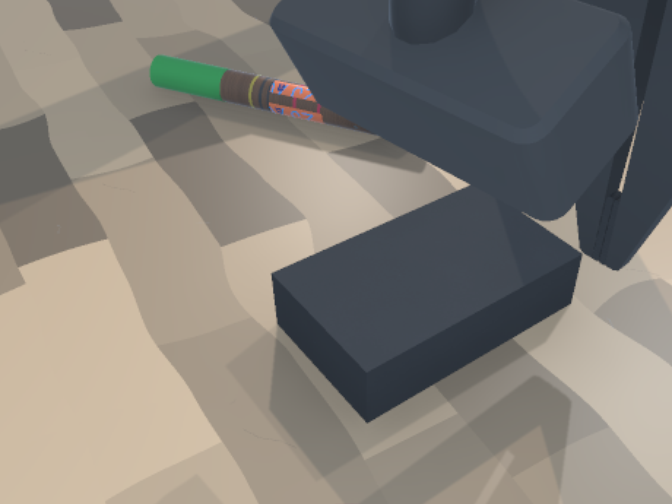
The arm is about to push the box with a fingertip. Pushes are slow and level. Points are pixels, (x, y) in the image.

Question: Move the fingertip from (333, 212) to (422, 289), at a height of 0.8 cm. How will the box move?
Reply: It slides along with almost no turn.
